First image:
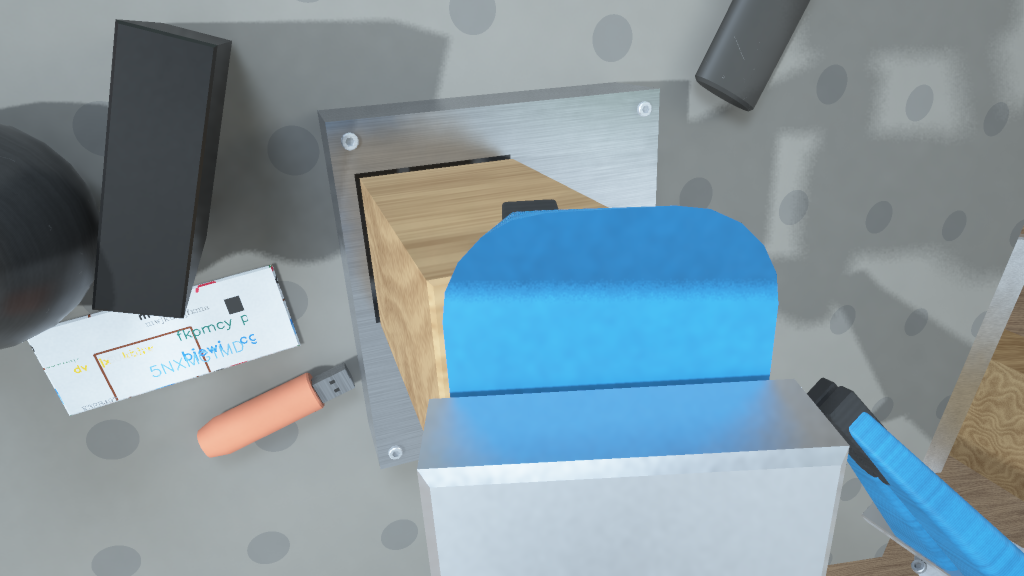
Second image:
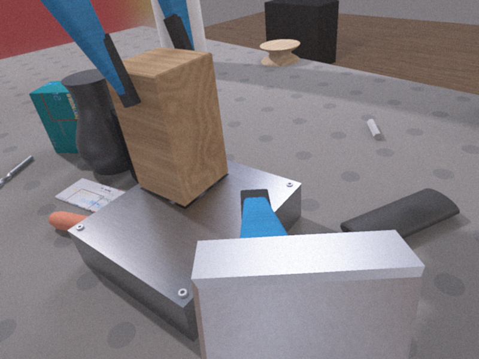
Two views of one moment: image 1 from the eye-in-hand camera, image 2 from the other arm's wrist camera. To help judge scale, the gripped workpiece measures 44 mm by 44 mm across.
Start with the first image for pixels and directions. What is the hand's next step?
It's lined up and straight, so guide it straight in.
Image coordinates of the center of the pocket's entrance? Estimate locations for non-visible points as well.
(442, 239)
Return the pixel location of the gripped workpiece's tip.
(445, 241)
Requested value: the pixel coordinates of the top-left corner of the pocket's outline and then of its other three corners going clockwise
(354, 173), (510, 154), (517, 296), (376, 323)
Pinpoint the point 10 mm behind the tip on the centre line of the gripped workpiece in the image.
(454, 252)
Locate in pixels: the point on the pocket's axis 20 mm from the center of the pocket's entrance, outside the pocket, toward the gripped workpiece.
(460, 261)
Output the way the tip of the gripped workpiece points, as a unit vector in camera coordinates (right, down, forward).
[-0.33, -0.35, 0.88]
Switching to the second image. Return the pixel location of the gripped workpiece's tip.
(184, 179)
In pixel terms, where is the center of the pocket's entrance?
(184, 181)
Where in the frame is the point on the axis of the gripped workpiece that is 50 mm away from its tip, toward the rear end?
(169, 113)
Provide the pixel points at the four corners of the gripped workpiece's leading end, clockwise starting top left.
(141, 186), (184, 158), (226, 173), (185, 206)
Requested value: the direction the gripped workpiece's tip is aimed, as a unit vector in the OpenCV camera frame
[0.10, 0.82, 0.57]
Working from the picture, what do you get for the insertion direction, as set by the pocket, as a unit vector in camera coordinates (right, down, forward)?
[0.10, 0.82, 0.57]
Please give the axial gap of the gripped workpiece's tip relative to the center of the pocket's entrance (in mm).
1.5 mm
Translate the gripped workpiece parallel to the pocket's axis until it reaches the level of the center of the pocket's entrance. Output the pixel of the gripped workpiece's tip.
(185, 181)
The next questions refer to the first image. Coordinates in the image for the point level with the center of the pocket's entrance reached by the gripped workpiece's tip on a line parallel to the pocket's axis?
(444, 240)
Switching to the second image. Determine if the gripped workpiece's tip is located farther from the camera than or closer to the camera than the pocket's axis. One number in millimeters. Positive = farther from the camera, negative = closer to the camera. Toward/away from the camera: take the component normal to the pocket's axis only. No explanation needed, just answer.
-0.5
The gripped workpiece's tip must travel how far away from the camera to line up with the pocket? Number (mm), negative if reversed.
+0.5
